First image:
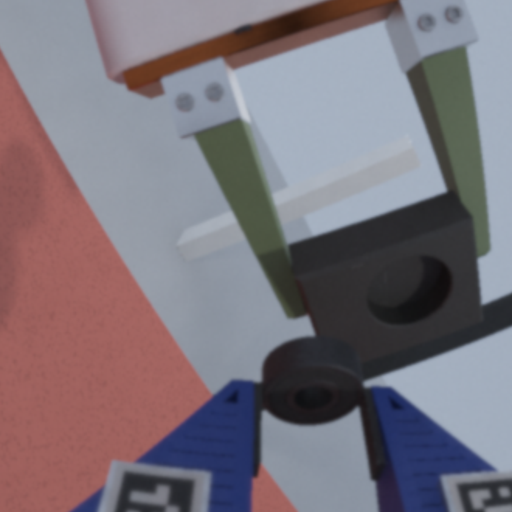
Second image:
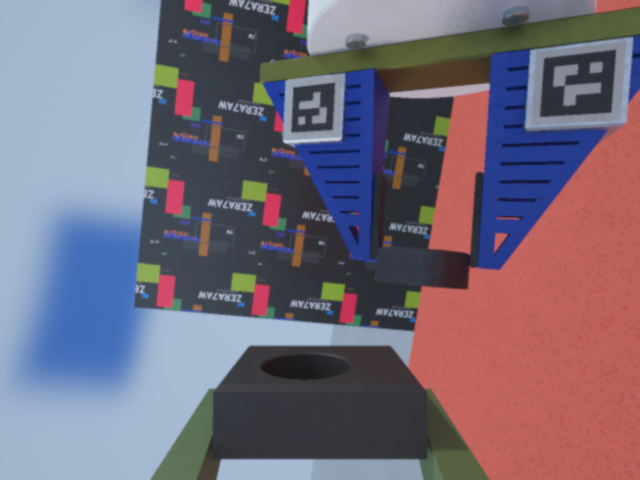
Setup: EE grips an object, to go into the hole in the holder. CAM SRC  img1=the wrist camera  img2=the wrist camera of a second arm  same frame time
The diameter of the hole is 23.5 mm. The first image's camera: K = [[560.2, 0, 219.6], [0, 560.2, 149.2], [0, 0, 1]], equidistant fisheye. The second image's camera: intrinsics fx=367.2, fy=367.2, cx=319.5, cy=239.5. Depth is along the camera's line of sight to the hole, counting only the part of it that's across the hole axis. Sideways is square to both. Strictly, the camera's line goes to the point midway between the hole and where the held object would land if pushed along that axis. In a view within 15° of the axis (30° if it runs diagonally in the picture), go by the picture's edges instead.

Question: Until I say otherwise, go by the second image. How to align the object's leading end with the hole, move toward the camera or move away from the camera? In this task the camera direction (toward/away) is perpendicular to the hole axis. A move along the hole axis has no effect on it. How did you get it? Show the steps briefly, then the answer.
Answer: The second image: leading end at (420,284), hole at (306,364)
The first image: leading end at (311,369), hole at (410,293)
Let g be the gap along the axis, d the offset away from the second image's camera, and s the offset to the right in the second image
s ≈ 29.4 mm
In the second image it looks 18.7 mm out along the axis: 0.96 g + 0.28 d - 0.04 s = 18.7
In the first image it looks 6.6 mm out along the axis: 0.69 g + 0.7 d - 0.2 s = 6.6
Solving: g = 21.8 mm, d = -3.6 mm
Answer: away
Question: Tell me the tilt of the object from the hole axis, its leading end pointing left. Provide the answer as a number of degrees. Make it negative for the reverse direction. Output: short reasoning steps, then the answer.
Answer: Leading end at (420,284)
10 mm back along its center line: (422,245)
If it were straight, that would be at (419,245)
The difference has a component of 3.1 px right
At about 4.04 px/mm, that's 3.1 / 4.04 = 0.8 mm
Its tail end leans asin(0.8 / 10) = 5° that way, so its leading end points left
Answer: +5
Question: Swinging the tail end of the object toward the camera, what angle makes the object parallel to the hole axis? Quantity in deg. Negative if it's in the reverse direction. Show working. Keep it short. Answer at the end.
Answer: Leading end at (420,284)
10 mm back along its center line: (422,245)
If it were straight, that would be at (419,245)
The difference has a component of 0.3 px away from the camera
At about 0.65 px/mm, that's 0.3 / 0.65 = 0.5 mm
Its tail end leans asin(0.5 / 10) = 3° that way, so its leading end points toward the camera
Answer: +3
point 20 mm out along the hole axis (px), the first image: (433,344)
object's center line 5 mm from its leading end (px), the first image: (312,385)
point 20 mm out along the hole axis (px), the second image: (306,289)
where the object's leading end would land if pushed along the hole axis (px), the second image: (421,372)
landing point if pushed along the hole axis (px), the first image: (299,308)
